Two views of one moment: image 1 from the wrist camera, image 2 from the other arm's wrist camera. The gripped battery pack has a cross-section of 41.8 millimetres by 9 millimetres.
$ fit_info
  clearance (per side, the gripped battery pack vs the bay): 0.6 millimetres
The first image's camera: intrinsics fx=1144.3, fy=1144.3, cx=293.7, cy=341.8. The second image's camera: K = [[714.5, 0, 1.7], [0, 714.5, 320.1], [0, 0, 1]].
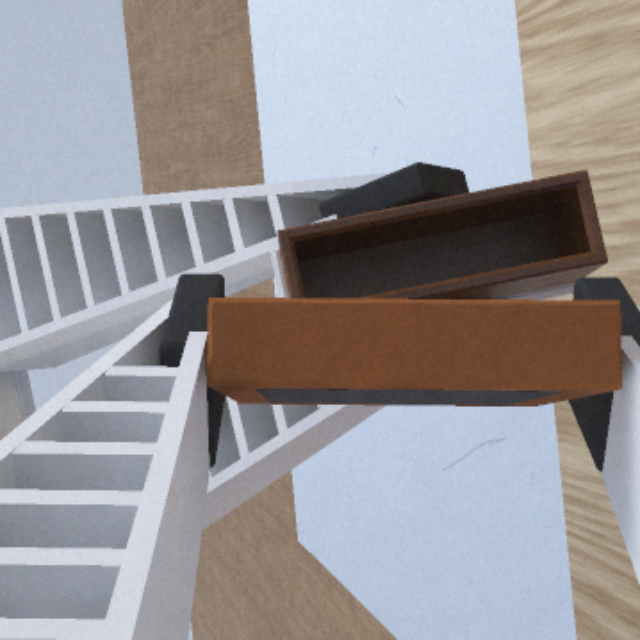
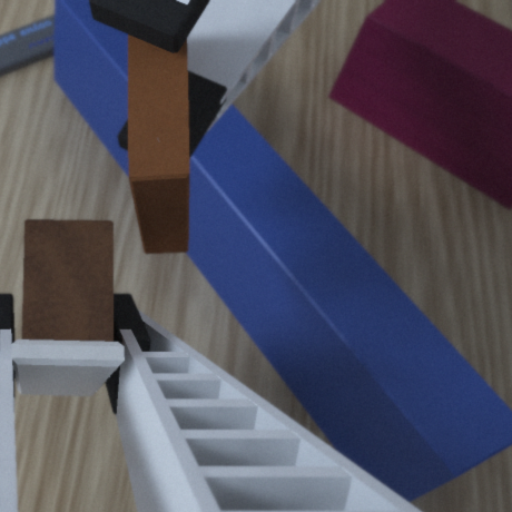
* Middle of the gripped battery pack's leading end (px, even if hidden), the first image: [387, 374]
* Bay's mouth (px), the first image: [442, 245]
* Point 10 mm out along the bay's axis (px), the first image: [451, 232]
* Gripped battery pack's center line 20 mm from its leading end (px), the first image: [395, 363]
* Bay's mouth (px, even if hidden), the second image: [62, 259]
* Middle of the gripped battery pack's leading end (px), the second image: [163, 222]
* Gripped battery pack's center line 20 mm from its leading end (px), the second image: [161, 117]
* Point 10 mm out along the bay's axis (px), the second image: [63, 210]
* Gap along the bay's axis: 3.7 mm
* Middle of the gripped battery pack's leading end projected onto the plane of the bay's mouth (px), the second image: [163, 242]
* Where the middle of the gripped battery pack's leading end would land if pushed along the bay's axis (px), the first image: [385, 375]
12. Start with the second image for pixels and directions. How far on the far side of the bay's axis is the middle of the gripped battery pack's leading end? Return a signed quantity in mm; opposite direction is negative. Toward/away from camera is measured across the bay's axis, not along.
-10.3
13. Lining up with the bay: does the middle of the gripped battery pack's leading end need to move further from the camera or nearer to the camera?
Further
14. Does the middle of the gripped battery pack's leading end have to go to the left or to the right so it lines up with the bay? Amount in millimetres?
Left, 18.4 mm
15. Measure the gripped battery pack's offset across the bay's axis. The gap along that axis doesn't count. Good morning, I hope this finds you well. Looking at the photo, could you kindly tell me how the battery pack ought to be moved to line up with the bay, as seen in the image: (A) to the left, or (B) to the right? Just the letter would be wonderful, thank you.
A
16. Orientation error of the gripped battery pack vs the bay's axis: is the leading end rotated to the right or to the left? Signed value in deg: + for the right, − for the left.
0
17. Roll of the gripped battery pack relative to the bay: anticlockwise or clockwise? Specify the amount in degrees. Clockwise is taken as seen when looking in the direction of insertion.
Clockwise, 12°
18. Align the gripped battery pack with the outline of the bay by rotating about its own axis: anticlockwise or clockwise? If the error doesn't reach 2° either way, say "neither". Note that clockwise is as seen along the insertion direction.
Anticlockwise
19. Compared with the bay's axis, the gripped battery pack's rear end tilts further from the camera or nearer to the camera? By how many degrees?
Nearer, 1°
